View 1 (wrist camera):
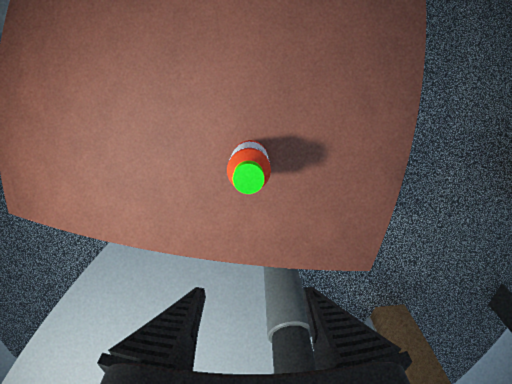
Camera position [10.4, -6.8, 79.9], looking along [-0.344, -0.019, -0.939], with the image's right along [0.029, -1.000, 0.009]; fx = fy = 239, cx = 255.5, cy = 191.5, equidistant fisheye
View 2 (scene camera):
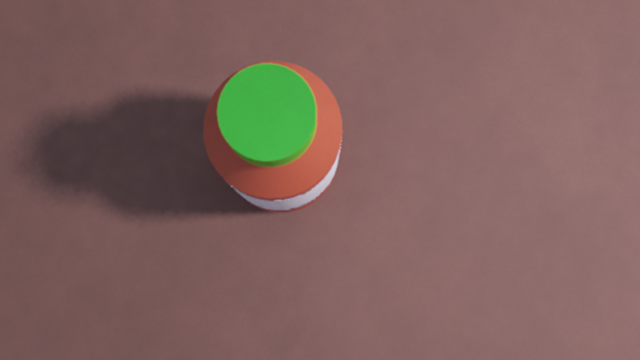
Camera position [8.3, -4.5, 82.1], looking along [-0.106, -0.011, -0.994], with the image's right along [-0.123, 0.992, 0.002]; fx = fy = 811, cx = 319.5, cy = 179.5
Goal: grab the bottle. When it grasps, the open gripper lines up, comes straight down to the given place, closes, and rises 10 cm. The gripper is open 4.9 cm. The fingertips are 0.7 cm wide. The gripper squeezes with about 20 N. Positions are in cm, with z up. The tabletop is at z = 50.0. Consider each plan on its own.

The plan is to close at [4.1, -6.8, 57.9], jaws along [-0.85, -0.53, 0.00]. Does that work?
Yes

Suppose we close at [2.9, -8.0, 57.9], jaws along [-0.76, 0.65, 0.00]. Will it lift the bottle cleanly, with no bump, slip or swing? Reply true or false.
false

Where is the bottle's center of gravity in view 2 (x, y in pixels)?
[276, 141]
